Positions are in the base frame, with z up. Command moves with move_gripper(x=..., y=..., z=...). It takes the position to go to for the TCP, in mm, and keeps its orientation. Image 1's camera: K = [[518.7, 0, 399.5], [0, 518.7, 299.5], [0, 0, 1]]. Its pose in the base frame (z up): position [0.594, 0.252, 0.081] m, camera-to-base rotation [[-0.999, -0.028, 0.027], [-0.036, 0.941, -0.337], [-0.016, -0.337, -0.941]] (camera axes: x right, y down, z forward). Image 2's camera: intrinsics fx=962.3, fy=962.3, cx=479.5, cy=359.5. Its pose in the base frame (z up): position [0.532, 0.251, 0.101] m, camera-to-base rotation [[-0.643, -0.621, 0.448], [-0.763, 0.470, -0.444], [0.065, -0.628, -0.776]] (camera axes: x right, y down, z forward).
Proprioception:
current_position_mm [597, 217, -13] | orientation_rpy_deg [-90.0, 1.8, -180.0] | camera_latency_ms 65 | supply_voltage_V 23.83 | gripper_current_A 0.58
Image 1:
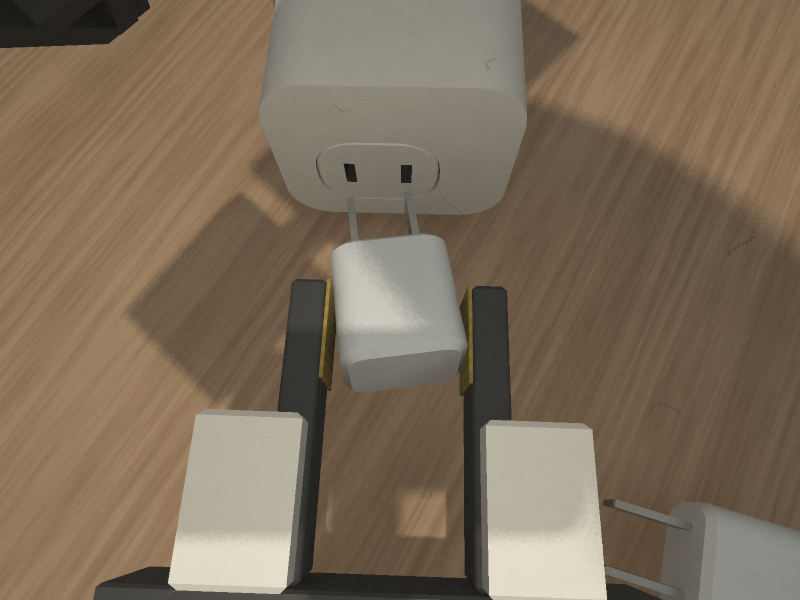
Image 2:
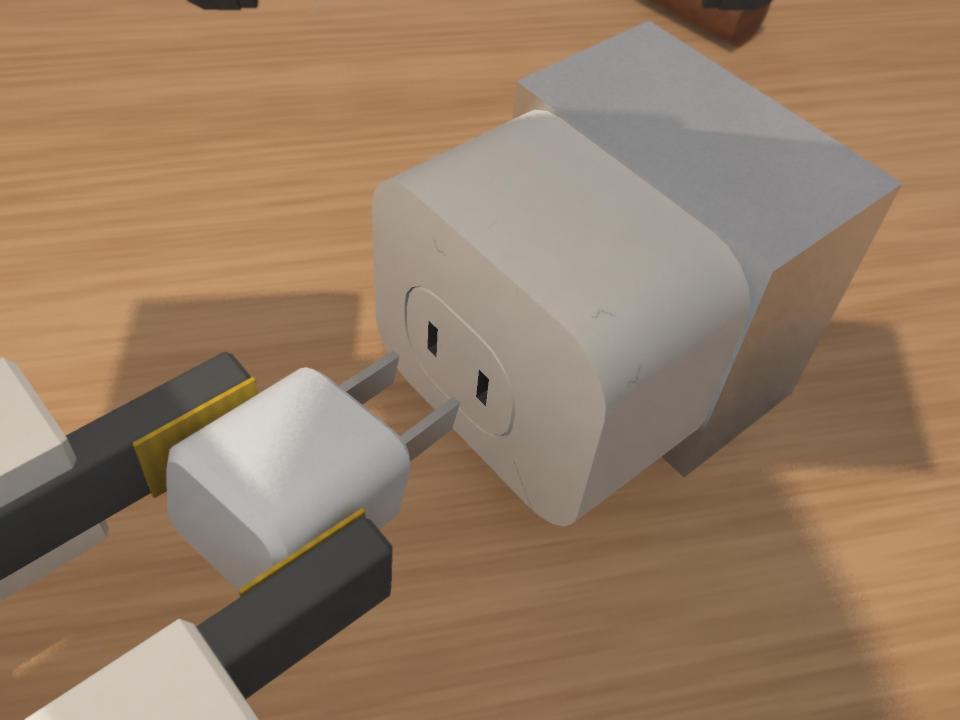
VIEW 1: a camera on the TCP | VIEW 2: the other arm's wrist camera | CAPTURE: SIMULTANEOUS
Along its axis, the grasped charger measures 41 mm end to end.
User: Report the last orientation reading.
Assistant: [-90.0, 1.8, -180.0]
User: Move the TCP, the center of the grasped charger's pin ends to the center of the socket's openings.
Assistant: move_gripper(x=598, y=210, z=-12)
